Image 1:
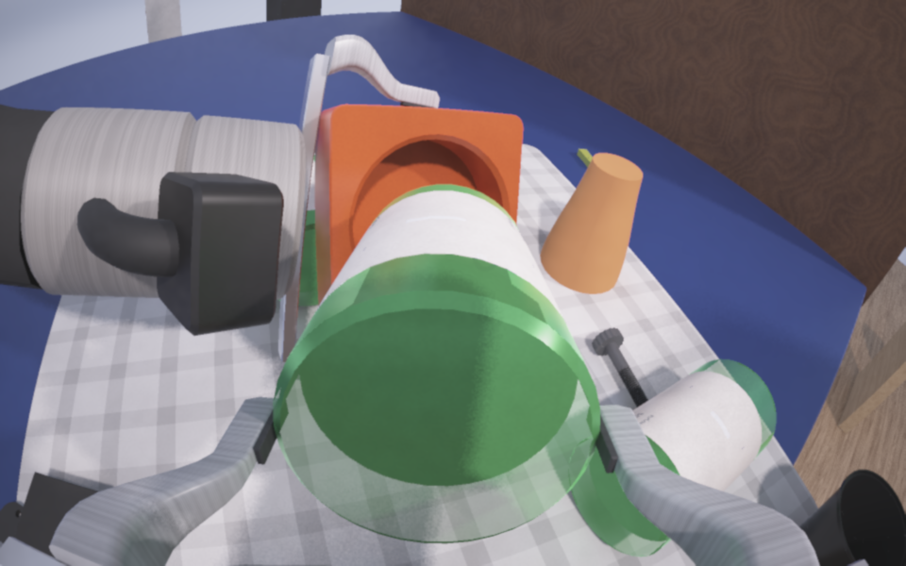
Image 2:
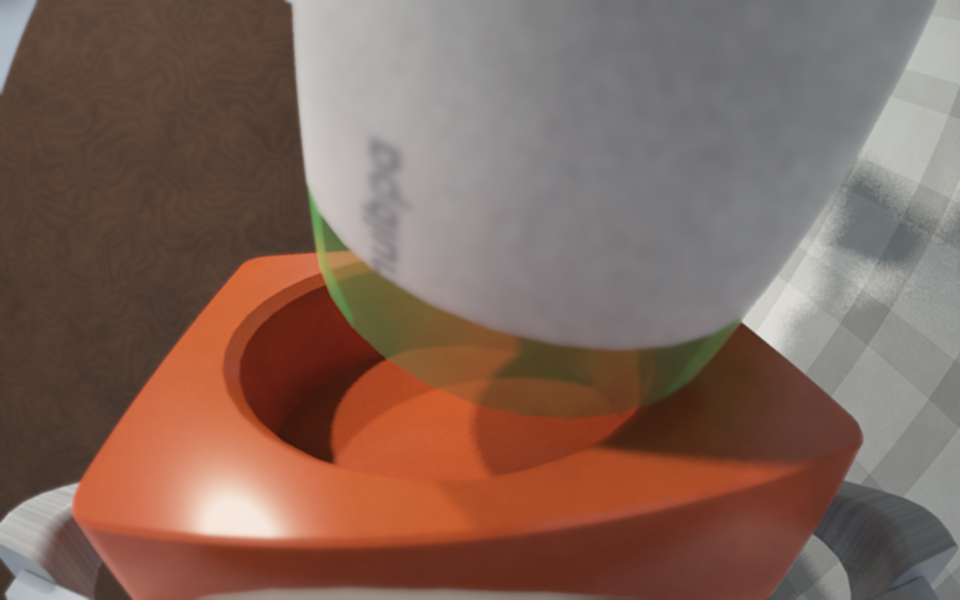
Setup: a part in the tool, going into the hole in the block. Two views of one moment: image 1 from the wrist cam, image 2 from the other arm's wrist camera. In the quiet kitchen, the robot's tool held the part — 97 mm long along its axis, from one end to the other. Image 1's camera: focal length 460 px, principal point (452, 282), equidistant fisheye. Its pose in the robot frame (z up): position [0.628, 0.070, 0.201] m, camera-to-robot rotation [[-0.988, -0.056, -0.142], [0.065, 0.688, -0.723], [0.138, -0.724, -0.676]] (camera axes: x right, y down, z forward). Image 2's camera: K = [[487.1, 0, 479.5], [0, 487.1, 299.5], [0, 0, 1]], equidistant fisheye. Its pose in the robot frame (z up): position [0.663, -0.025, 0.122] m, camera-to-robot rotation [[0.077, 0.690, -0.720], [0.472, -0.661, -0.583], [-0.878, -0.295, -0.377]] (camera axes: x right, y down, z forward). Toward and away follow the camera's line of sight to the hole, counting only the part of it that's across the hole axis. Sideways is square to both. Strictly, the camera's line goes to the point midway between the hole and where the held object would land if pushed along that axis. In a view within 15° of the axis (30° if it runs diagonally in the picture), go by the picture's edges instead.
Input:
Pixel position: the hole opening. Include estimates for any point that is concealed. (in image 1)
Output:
(435, 223)

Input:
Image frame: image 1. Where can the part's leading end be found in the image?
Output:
(443, 264)

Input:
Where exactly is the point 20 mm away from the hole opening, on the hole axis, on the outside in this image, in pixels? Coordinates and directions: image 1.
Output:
(459, 233)

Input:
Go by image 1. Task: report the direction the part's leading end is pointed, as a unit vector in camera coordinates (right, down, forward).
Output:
[0.00, -0.37, 0.93]

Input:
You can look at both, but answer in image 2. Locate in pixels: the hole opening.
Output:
(445, 320)

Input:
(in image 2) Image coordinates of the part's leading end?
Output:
(532, 233)

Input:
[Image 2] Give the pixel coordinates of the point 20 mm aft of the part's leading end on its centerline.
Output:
(566, 108)

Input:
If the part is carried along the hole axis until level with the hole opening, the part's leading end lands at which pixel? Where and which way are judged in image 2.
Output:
(528, 323)

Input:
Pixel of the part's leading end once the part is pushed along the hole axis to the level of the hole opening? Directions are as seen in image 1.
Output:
(428, 255)

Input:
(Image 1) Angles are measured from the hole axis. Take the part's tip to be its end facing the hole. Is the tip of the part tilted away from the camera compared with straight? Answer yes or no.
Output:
yes

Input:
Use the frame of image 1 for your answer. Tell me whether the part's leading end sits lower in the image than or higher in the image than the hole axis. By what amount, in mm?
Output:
12.3 mm lower

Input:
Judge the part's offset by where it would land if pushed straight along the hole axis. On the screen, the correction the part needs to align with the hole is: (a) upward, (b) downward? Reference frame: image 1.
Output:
(a) upward

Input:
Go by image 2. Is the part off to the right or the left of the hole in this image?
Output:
The right

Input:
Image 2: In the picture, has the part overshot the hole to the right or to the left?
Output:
It has overshot to the right.
